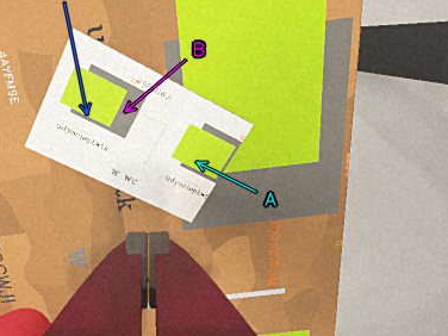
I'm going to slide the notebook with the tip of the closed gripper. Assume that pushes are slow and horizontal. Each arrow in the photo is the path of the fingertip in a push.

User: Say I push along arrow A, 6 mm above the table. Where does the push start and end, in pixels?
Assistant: From (256, 191) to (196, 162)

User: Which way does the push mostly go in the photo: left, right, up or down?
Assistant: left

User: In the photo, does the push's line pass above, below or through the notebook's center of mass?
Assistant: Through it

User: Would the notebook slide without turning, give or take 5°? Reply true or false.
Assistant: true
